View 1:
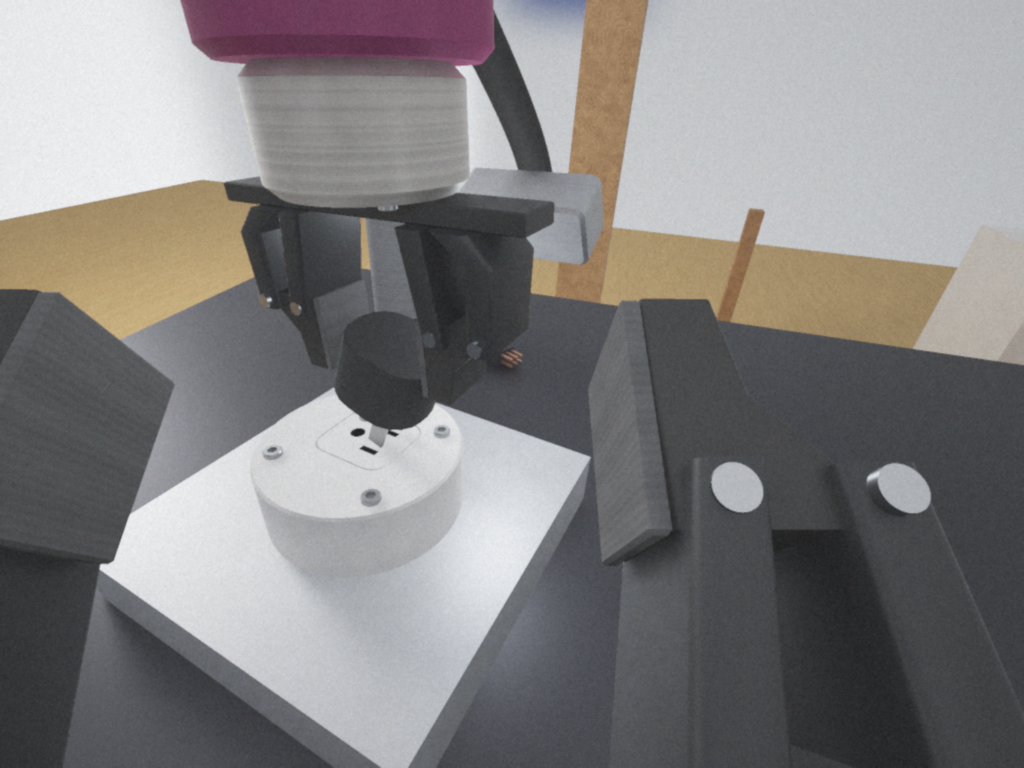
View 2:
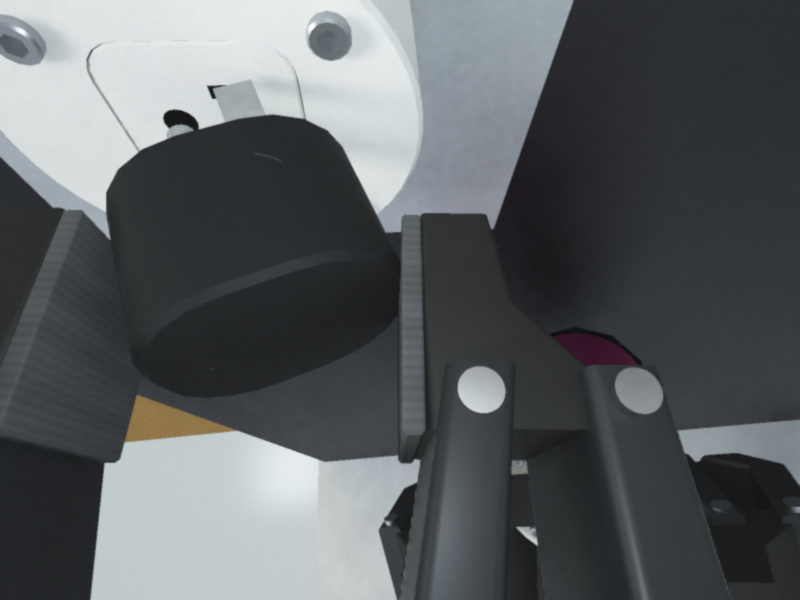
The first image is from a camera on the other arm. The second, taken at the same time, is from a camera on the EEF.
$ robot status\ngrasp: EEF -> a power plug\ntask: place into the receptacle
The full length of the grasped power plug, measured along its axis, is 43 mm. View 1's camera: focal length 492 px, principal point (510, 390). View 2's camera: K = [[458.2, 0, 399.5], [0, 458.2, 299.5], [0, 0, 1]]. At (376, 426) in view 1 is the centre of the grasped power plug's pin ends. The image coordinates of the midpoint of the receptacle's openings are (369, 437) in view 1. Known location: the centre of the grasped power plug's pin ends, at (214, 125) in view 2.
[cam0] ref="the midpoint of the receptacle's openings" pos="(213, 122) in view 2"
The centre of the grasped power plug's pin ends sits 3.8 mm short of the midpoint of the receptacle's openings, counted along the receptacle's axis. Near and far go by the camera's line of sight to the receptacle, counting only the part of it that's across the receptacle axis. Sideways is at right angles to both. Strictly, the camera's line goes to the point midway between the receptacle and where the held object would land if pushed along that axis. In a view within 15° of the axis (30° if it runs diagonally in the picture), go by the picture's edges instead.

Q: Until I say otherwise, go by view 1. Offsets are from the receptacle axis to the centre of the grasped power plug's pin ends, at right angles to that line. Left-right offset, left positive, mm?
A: -3.0 mm
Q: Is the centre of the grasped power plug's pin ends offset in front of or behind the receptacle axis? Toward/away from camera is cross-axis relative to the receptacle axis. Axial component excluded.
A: behind
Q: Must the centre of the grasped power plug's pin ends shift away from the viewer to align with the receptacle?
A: no
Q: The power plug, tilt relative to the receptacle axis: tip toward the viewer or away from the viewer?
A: away
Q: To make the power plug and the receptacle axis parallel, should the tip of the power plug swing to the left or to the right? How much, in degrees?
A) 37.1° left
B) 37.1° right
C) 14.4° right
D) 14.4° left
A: C
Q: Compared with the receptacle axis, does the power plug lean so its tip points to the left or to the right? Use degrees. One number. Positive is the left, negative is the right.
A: 14.4
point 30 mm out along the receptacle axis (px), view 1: (360, 371)
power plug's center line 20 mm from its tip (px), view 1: (386, 391)
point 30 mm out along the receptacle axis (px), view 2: (189, 261)
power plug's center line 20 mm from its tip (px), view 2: (243, 209)
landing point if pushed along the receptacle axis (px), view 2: (217, 109)
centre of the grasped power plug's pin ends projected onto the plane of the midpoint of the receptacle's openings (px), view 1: (377, 434)
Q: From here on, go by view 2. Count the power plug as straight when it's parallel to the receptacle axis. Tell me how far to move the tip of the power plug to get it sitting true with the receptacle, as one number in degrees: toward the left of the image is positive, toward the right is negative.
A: -17.8°
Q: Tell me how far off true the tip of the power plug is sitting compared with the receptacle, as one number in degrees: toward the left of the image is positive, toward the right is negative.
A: 17.8°
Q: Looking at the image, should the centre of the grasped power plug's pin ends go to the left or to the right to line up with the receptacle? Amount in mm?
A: 0.2 mm left
